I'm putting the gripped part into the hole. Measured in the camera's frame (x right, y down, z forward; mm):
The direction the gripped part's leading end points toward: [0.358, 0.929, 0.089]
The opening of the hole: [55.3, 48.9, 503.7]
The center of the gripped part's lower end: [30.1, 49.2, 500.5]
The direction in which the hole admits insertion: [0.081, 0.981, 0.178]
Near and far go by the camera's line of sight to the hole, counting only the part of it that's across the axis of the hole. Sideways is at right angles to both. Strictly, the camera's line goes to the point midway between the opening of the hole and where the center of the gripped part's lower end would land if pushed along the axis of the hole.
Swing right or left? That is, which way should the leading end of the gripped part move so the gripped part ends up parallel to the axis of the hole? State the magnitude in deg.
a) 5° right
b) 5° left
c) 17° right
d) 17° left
d

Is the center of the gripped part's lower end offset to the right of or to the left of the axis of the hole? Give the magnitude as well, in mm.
Left, 24.8 mm

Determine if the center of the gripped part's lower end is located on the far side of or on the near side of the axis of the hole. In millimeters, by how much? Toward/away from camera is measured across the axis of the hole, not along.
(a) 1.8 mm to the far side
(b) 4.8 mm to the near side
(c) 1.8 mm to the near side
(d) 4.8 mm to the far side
b

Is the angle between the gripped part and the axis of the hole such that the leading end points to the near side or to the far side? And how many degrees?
Near side, 4°
